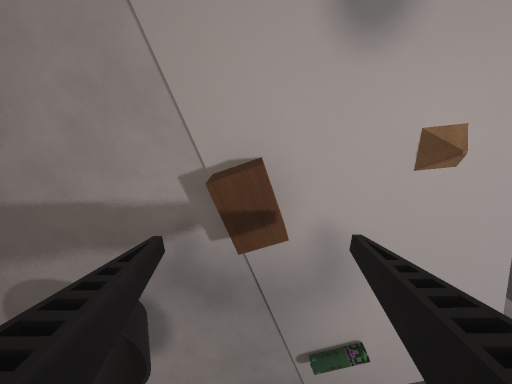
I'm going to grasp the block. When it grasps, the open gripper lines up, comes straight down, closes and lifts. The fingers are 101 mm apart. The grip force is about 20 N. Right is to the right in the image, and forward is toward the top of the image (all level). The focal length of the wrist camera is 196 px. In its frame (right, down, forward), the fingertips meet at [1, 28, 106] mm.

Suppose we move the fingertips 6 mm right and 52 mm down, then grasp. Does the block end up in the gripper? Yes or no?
Yes

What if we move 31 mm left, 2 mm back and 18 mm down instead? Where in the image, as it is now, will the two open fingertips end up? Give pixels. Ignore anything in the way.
[127, 228] and [288, 227]

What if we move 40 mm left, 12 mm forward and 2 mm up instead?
[77, 226] and [277, 224]
